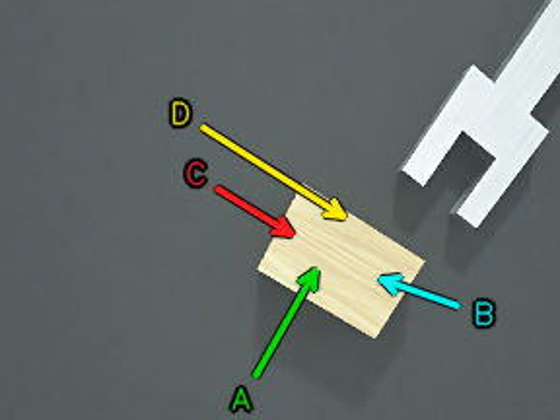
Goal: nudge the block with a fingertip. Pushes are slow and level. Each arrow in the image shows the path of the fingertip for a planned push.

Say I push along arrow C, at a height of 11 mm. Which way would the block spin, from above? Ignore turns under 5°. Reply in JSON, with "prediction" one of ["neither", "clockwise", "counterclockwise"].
{"prediction": "neither"}
